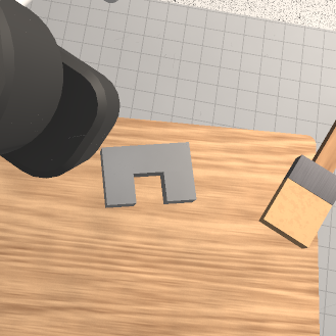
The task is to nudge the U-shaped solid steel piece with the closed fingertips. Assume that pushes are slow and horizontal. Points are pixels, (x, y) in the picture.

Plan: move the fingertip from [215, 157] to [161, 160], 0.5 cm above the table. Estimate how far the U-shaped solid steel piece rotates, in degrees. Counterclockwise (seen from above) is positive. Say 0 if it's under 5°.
11
